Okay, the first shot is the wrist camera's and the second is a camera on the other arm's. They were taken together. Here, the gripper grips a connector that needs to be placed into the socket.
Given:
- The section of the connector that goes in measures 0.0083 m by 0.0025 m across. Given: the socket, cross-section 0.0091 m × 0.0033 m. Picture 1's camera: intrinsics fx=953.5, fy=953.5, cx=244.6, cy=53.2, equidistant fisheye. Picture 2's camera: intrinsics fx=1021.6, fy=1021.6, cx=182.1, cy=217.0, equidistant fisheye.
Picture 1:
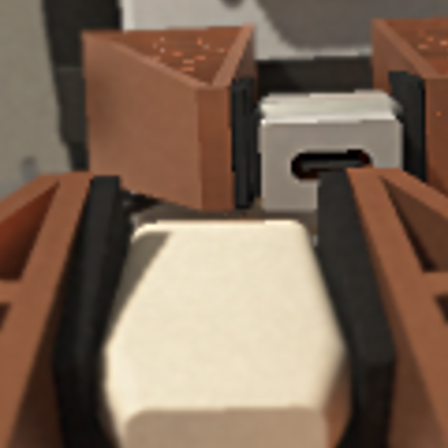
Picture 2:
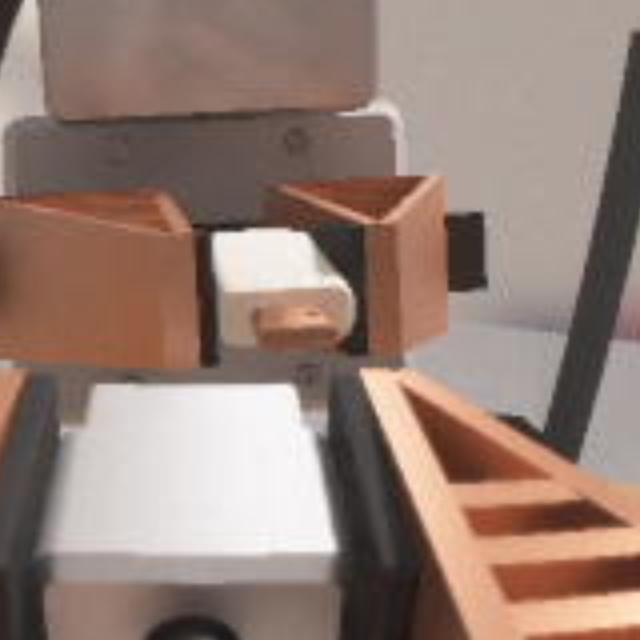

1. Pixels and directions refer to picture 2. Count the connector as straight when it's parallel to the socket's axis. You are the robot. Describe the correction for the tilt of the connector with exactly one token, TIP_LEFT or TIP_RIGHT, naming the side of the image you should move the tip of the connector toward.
TIP_LEFT
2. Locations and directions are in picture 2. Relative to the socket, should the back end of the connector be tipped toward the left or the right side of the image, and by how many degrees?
Toward the right side, 5 degrees
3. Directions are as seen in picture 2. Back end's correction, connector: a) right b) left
a
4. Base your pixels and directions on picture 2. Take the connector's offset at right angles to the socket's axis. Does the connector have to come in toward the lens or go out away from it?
in
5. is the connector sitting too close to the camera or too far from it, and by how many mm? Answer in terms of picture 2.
too far from the camera, 3.4 mm
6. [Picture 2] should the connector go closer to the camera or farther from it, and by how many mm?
closer to the camera, 3.4 mm
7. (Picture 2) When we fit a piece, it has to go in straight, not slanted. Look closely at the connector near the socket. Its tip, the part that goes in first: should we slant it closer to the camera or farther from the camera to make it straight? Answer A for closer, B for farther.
B
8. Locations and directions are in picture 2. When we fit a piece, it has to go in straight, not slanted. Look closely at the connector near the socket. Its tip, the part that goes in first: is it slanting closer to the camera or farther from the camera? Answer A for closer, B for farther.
A
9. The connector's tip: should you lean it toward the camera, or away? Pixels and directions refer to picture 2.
away
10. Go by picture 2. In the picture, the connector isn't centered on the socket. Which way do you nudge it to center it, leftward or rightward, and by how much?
Leftward, 10.1 mm
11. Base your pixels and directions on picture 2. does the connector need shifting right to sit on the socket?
no
